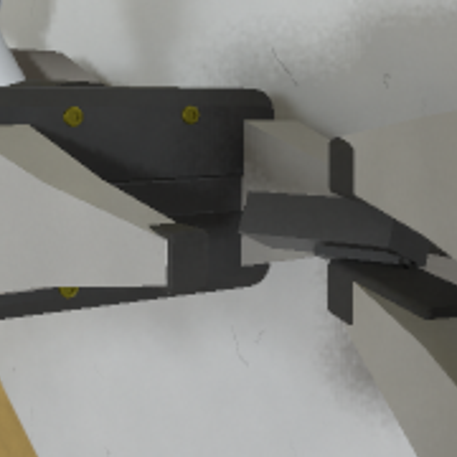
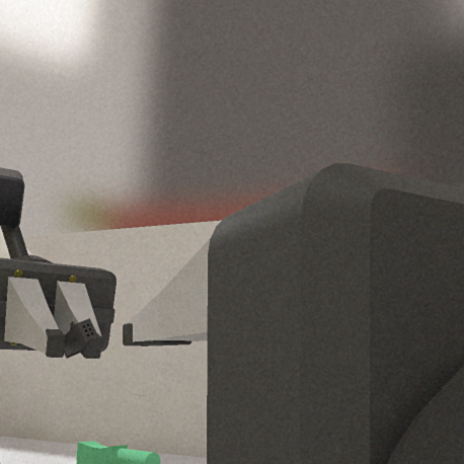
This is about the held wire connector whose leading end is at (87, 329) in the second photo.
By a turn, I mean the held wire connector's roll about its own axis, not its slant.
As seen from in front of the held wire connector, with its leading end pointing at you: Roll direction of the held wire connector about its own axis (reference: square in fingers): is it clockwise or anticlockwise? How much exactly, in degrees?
25° anticlockwise

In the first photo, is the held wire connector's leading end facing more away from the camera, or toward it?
away

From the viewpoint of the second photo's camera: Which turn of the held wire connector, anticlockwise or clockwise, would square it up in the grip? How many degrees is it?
25° clockwise
